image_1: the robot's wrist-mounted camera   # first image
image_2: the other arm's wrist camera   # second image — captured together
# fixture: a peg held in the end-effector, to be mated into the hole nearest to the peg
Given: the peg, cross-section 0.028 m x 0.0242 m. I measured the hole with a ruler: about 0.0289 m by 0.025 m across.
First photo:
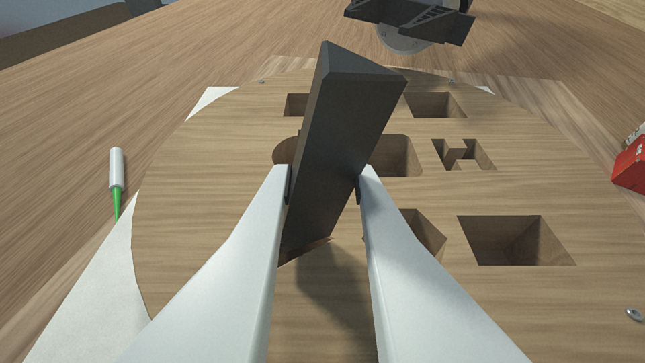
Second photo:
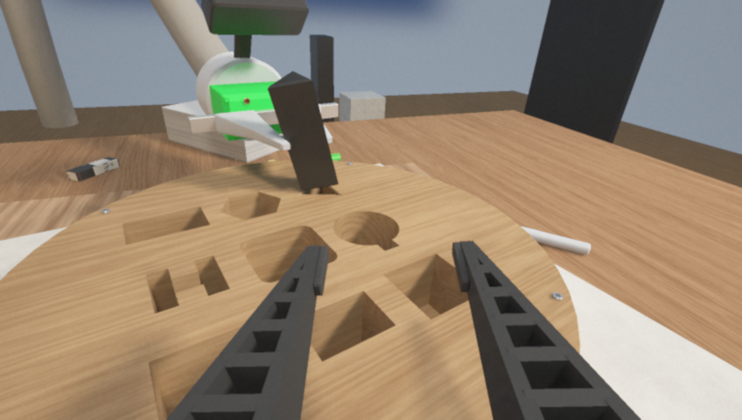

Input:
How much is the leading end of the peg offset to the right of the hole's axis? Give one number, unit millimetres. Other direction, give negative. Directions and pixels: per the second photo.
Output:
0.0

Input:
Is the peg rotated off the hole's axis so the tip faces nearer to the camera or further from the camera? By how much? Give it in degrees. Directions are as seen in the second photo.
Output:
9.2 deg further

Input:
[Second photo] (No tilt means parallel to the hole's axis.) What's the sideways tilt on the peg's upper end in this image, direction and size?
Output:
Left, 12.2°

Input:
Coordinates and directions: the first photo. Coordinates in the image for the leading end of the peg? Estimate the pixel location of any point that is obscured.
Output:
(296, 232)

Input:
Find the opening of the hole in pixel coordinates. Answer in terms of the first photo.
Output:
(297, 238)

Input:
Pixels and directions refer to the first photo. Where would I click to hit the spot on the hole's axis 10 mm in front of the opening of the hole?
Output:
(295, 227)

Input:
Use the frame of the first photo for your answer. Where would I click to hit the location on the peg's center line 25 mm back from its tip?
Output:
(307, 197)

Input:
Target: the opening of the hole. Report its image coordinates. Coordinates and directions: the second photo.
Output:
(320, 189)

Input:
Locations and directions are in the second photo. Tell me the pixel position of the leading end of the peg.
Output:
(320, 182)

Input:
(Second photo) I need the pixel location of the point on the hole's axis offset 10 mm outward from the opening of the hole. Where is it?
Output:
(320, 177)

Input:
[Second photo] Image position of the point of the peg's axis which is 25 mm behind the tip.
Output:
(312, 153)

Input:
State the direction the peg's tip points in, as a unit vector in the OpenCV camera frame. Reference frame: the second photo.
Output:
[0.14, 0.77, 0.62]

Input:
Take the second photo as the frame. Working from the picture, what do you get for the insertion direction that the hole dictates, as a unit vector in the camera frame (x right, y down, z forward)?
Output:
[-0.05, 0.88, 0.47]

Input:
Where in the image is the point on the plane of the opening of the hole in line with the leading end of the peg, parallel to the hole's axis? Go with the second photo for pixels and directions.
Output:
(320, 189)

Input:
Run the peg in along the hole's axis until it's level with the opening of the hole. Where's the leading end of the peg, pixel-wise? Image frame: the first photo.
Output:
(297, 238)
